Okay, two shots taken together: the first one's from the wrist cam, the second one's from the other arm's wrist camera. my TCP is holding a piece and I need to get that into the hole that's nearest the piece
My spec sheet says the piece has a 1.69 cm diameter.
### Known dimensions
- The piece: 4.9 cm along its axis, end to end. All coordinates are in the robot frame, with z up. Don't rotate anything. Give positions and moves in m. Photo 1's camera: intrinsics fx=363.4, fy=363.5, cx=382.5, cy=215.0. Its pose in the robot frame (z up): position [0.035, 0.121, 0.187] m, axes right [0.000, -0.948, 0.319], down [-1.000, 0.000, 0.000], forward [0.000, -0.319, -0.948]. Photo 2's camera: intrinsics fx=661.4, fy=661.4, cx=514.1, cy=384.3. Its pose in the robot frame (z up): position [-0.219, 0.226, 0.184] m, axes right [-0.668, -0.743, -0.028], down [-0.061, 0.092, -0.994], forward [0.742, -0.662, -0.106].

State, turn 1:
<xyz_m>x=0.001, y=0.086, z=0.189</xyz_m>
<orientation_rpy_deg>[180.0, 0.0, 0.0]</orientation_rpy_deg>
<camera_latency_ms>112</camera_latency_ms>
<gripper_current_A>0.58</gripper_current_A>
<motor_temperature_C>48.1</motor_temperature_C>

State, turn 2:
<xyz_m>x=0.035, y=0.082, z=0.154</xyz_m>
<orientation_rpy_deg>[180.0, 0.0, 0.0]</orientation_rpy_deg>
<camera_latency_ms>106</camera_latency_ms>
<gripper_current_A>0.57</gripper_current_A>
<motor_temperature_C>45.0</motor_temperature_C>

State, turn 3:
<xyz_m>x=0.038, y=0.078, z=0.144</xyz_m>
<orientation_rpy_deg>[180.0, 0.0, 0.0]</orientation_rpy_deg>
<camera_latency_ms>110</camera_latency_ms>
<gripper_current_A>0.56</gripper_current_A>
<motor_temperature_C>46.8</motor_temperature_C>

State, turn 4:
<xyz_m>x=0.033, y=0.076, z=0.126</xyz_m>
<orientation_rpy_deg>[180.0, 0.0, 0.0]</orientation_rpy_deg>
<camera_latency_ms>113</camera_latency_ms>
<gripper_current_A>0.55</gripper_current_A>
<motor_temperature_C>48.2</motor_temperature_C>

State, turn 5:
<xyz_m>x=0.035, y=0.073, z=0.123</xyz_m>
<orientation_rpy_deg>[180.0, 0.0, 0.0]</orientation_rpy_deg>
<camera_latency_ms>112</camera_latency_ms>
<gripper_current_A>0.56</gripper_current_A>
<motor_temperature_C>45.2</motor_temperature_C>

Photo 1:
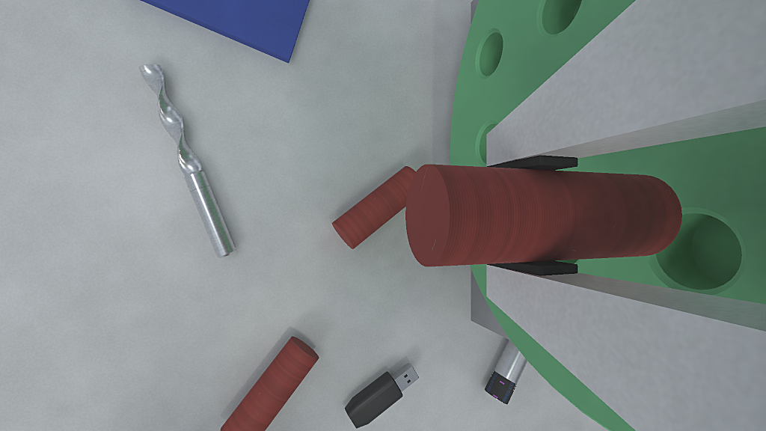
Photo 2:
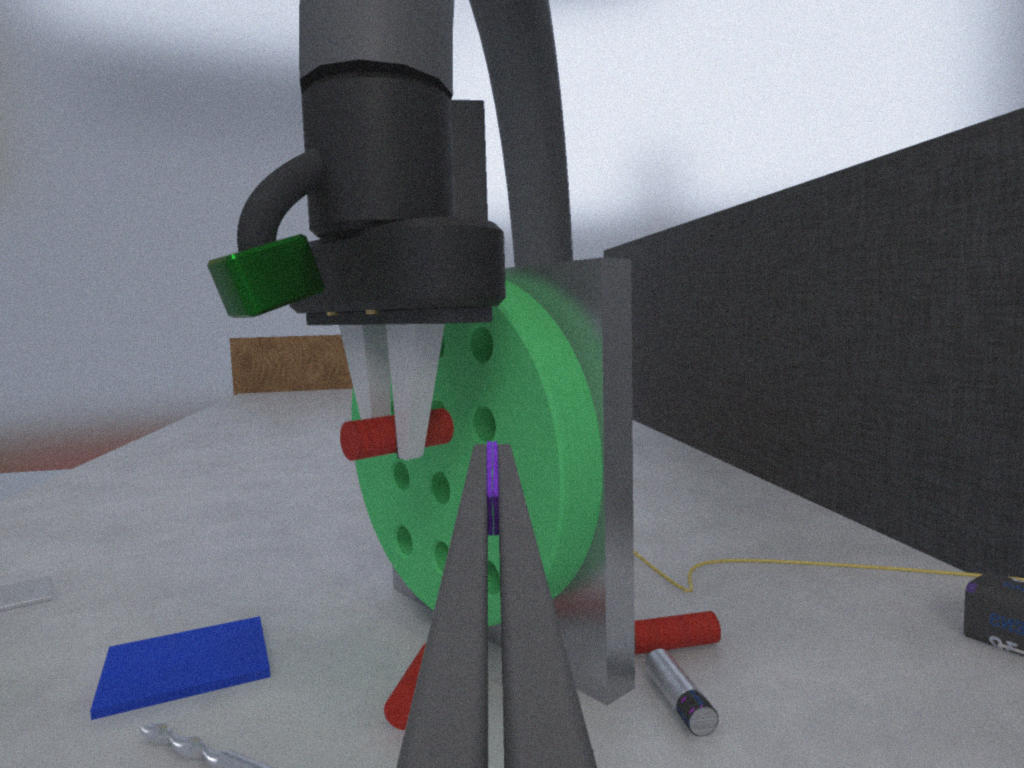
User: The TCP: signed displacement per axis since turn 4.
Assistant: x=0.002, y=-0.003, z=-0.003
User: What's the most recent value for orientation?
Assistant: [180.0, 0.0, 0.0]
